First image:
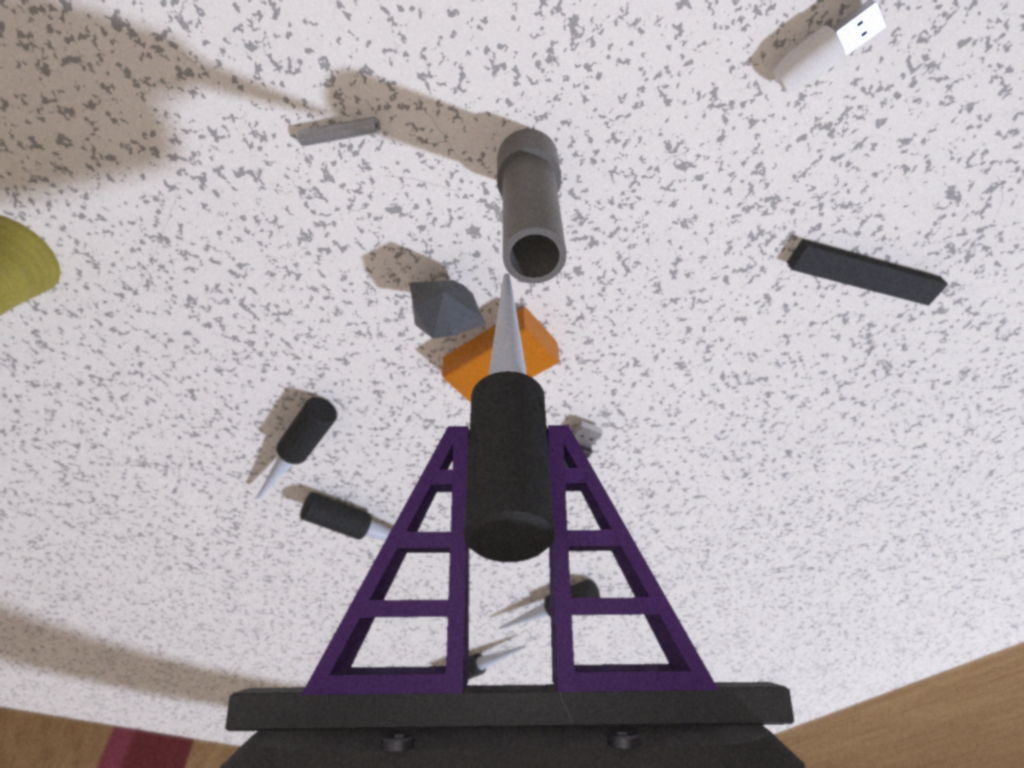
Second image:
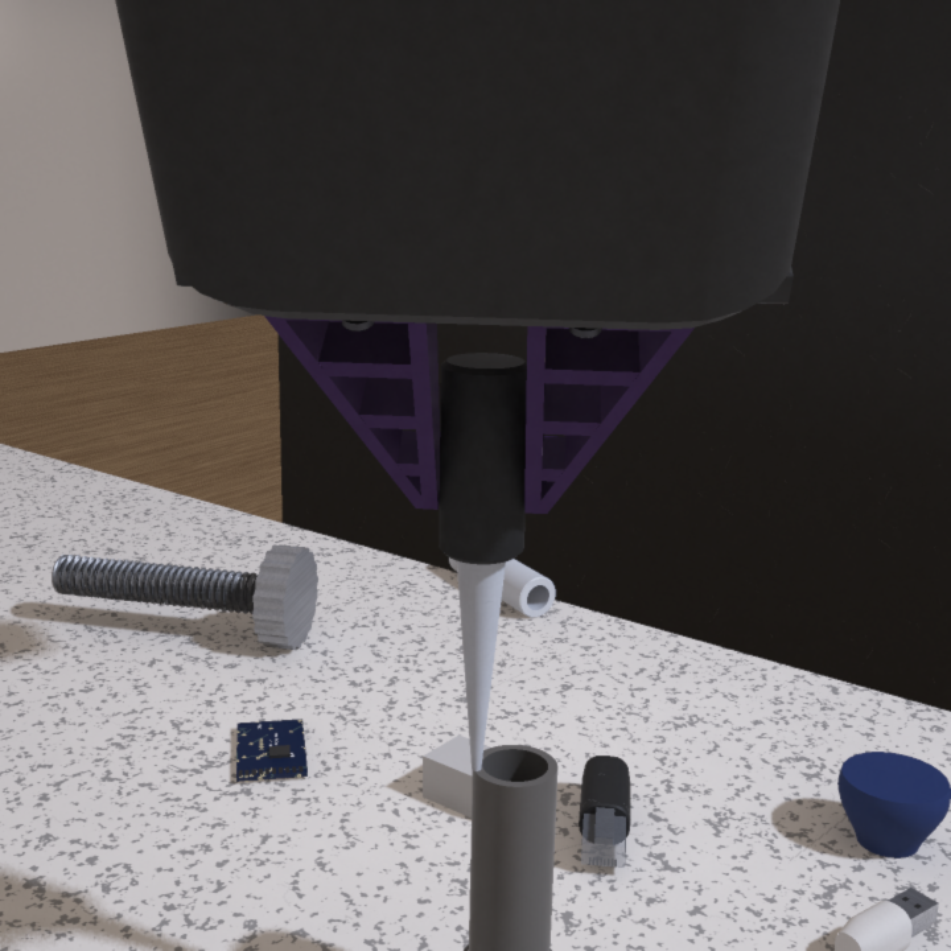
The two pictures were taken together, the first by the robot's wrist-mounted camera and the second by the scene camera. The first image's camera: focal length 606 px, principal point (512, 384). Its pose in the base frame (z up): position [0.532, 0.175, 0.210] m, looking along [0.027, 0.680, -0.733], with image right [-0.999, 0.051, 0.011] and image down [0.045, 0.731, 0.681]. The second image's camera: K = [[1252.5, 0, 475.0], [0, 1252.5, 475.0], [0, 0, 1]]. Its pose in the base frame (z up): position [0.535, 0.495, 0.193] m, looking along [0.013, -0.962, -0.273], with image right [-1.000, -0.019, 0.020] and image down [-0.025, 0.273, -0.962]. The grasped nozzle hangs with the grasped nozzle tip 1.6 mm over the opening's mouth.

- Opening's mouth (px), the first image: (534, 256)
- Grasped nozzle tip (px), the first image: (506, 276)
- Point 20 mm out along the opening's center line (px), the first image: (537, 298)
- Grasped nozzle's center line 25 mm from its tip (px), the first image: (507, 333)
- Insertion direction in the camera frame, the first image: [-0.01, -0.68, 0.73]
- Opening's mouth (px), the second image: (515, 765)
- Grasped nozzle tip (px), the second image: (476, 768)
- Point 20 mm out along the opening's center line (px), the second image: (518, 675)
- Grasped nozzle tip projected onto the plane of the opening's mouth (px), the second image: (476, 775)
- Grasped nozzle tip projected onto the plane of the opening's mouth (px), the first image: (506, 273)
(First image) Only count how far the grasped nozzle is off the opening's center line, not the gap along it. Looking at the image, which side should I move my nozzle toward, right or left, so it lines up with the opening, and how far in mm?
Right, 7.9 mm
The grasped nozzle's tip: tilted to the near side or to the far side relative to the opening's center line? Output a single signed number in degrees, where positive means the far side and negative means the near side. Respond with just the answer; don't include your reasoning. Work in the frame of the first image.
-1
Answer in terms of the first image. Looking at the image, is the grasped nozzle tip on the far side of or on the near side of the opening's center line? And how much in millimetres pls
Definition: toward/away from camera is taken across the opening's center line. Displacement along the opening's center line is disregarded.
Far side, 4.9 mm
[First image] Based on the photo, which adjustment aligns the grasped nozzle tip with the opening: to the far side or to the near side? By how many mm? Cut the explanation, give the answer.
Near side, 4.9 mm
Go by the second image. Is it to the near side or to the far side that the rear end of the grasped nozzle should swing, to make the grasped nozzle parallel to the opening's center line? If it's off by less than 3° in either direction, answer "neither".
neither
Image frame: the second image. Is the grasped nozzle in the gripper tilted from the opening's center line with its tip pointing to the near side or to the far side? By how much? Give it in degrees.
Far side, 1°
